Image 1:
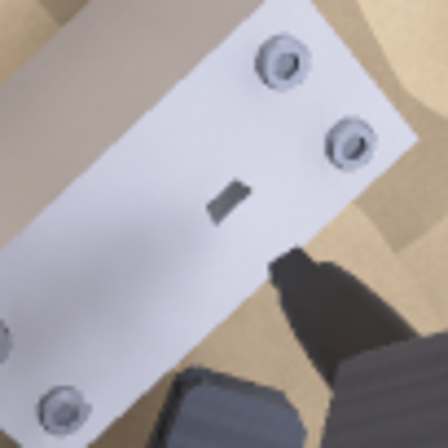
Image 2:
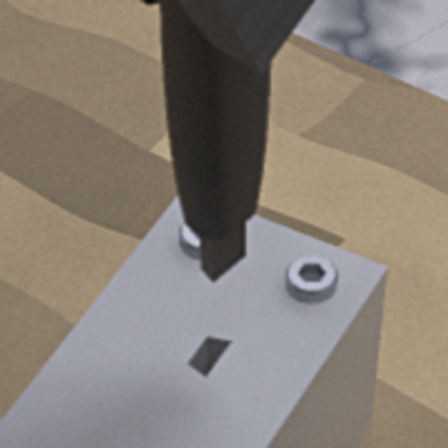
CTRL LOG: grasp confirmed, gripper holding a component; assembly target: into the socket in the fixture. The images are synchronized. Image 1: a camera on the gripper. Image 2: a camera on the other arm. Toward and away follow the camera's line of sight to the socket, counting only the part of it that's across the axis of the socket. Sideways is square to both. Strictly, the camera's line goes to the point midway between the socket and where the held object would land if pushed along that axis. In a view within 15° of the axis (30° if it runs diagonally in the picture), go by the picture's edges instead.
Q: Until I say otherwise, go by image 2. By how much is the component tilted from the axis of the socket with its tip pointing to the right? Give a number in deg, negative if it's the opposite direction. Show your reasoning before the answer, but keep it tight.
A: Tip at (221, 265)
20 mm back along its center line: (217, 77)
If it were straight, that would be at (218, 78)
The difference has a component of 0.8 px to the left
At about 13.11 px/mm, that's 0.8 / 13.11 = 0.1 mm
Its tail end leans asin(0.1 / 20) = 0° that way
=> 0
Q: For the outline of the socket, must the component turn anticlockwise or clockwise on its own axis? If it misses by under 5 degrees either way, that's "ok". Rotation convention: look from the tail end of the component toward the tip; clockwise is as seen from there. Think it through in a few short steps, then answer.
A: Across its tip, its midline runs from (214, 260) to (229, 270)
Matched to the socket, that would run from (212, 261) to (231, 269)
So it's rolled about 13° clockwise
=> Anticlockwise
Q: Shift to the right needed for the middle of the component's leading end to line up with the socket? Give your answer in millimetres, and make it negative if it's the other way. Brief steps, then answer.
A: Tip at (221, 265), socket at (208, 354)
Gap along the axis ≈ 12.0 mm
Pushed straight in, it lands at (223, 357)
Its miss has a component of 15.3 px to the right
Scale that way ≈ 10.71 px/mm
Offset = 15.3 / 10.71 = 1.4 mm
=> -1.4
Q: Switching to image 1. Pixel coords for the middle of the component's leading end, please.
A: (286, 261)
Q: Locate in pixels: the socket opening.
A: (227, 200)
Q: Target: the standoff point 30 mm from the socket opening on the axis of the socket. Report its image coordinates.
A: (354, 349)
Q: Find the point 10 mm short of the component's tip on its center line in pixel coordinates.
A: (329, 311)
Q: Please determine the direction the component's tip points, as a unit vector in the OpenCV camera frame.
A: [-0.38, -0.51, 0.77]
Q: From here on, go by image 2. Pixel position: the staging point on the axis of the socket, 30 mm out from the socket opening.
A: (200, 97)
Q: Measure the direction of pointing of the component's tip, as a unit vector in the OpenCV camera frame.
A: [0.01, 0.52, 0.86]
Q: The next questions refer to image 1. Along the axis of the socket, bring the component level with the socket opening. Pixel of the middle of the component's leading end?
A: (239, 206)
